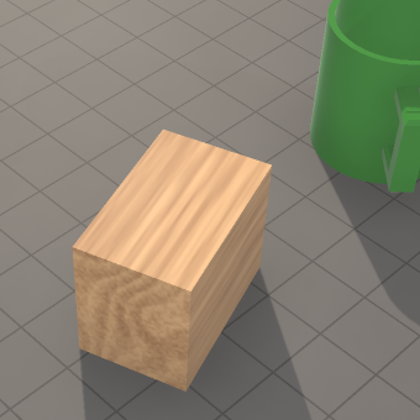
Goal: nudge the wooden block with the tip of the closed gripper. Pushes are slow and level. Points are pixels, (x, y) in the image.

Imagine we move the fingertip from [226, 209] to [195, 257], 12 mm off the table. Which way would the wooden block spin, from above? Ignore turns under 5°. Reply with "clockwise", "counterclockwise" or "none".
none

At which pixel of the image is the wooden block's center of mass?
[174, 258]
